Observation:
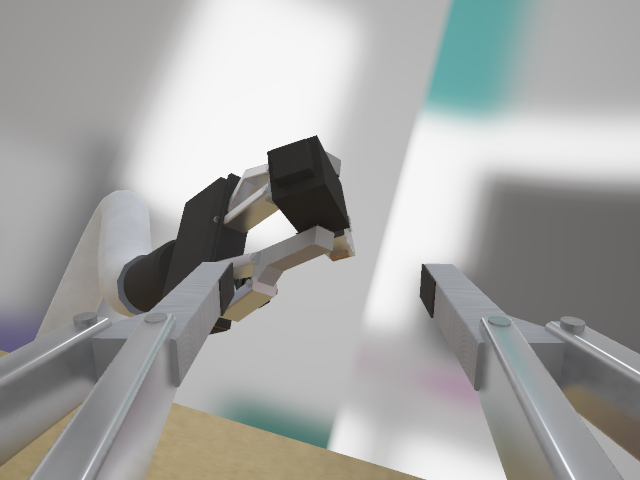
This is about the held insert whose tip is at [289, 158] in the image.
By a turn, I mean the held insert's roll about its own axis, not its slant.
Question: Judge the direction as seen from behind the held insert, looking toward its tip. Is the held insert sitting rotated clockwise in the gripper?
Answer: Yes
